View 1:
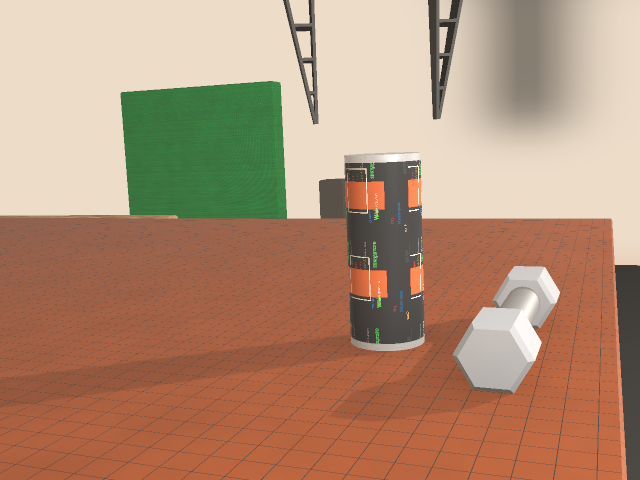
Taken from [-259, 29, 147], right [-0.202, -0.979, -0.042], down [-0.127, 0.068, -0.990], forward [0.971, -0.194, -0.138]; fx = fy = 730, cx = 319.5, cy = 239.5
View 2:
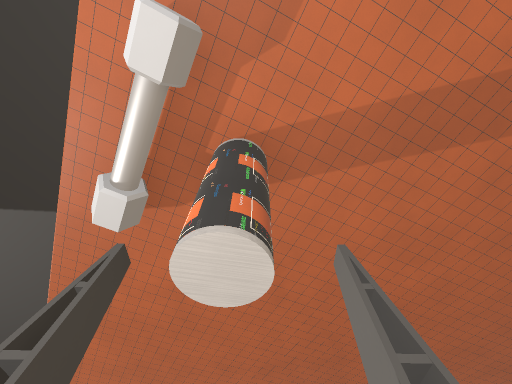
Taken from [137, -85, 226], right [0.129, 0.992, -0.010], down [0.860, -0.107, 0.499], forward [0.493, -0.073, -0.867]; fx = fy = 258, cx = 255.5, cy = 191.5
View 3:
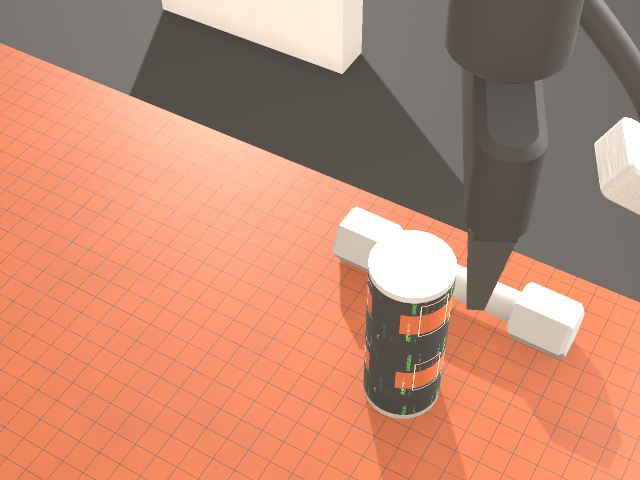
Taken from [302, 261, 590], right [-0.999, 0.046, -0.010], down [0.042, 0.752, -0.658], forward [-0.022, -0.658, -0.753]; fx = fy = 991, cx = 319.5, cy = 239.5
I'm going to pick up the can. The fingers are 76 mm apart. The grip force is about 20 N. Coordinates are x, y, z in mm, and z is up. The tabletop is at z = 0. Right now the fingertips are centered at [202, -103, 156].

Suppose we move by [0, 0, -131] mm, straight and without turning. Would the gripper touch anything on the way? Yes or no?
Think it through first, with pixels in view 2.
Path of the gripper's tip: [231, 254] to [246, 139]
Height above the table: 156 mm to 25 mm
After 104 mm, the body of the gripper hits the can at [207, 232].
Answer: Yes
